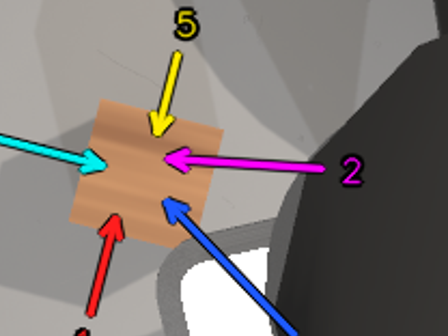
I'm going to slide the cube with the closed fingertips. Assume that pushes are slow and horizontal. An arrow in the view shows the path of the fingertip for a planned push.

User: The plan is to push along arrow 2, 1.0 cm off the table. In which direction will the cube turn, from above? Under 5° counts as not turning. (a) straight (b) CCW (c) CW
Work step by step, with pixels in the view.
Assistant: The push goes from (321, 168) to (169, 158).
In the view, it goes mostly left.
The center of mass is at (148, 178).
The push's line passes above the center of mass.
Pushing left, above the center of mass, turns it counterclockwise.
Answer: b
